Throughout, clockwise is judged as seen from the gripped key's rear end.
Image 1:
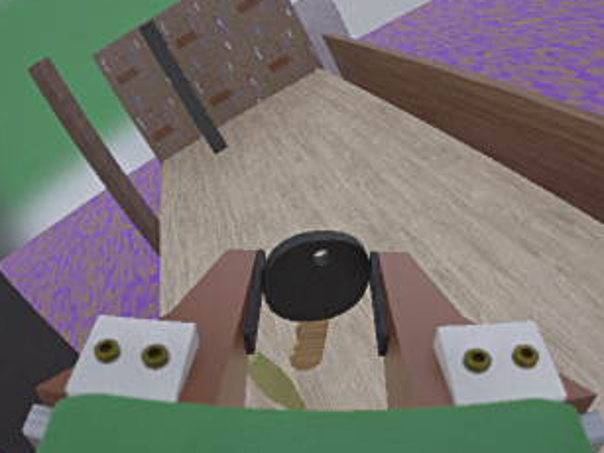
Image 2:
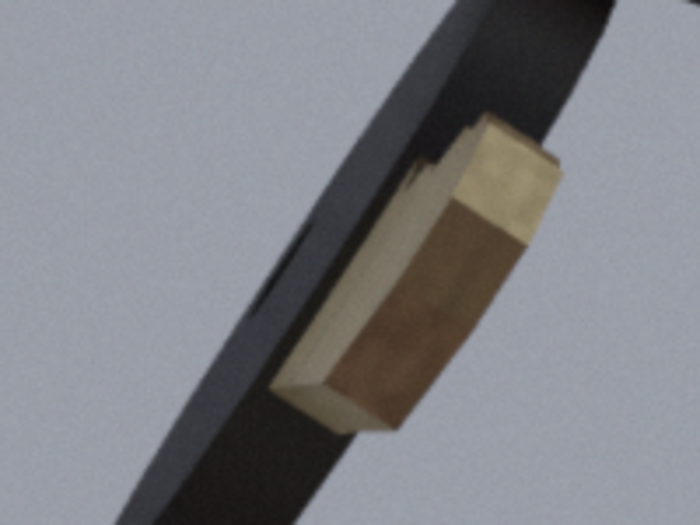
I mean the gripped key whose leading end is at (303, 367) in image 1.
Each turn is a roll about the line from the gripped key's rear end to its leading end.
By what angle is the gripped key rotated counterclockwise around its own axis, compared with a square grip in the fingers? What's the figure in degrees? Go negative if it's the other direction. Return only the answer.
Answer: 14
